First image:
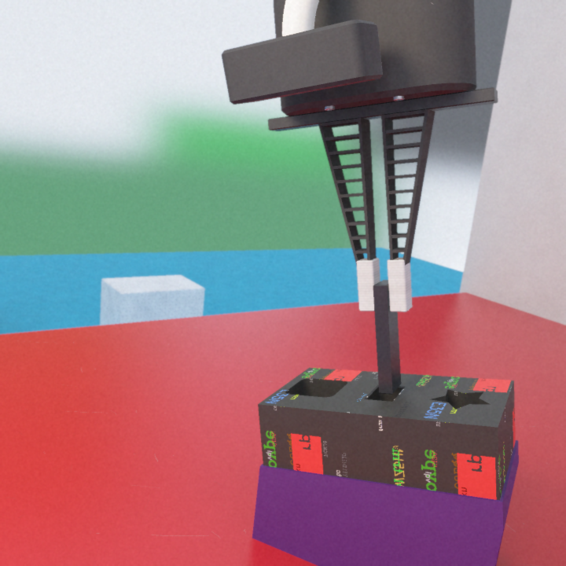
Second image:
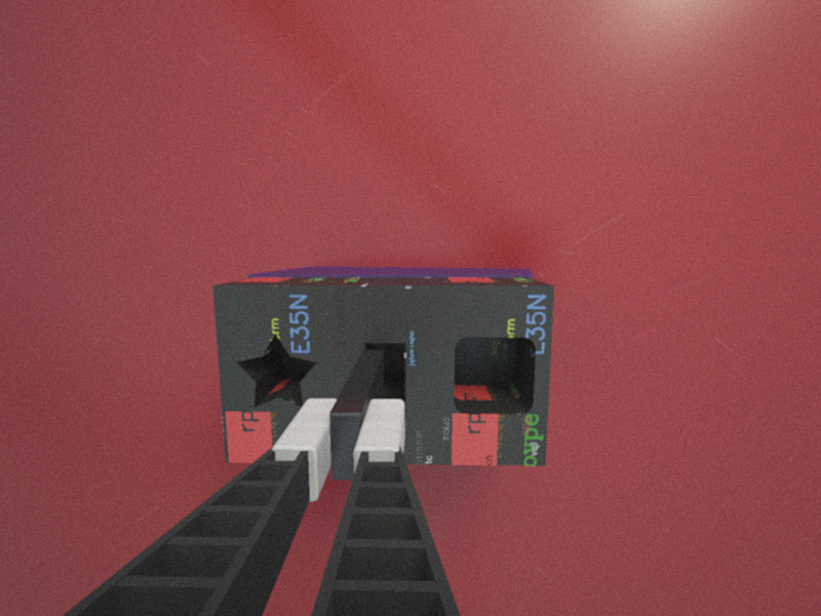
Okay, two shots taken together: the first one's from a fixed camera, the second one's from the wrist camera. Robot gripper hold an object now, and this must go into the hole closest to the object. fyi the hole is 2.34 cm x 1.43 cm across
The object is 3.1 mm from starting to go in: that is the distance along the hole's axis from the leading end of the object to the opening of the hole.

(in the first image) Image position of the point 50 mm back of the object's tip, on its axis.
(385, 296)
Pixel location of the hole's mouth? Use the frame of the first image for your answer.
(385, 392)
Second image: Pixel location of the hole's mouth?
(385, 375)
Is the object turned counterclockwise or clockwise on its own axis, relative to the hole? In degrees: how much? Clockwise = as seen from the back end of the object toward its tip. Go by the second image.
0°
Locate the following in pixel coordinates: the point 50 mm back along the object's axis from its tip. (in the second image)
(351, 433)
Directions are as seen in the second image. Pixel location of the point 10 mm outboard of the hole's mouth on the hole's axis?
(382, 384)
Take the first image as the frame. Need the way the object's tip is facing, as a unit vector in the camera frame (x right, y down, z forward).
[0.08, 0.99, 0.15]
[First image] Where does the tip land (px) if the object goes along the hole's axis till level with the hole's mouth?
(390, 394)
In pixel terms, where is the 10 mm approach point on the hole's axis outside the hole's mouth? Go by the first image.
(384, 374)
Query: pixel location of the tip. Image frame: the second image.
(373, 371)
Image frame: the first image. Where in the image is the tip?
(390, 389)
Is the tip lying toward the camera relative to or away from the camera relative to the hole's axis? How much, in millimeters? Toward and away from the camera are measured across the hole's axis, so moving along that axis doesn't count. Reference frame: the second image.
toward, 1 mm
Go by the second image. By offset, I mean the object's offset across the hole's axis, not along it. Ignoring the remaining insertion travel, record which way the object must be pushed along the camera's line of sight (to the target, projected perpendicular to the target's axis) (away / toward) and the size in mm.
Away, 1 mm
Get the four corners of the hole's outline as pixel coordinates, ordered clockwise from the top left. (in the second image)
(365, 344), (404, 344), (404, 406), (366, 405)
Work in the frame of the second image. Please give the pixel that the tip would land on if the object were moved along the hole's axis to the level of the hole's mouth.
(374, 369)
